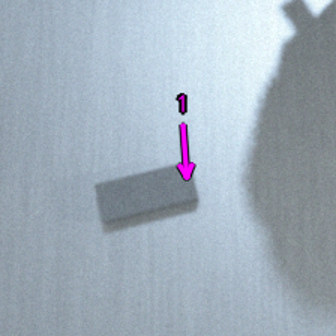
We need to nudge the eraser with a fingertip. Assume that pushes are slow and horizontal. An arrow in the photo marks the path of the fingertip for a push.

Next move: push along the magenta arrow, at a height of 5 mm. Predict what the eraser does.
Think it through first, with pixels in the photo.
The push goes from [183, 125] to [186, 177].
In the photo, it goes mostly down.
The center of mass is at [147, 192].
The push's line passes right of the center of mass.
Pushing down, right of the center of mass, turns it clockwise.
Answer: It slides, and turns clockwise by about 25° (seen from above).
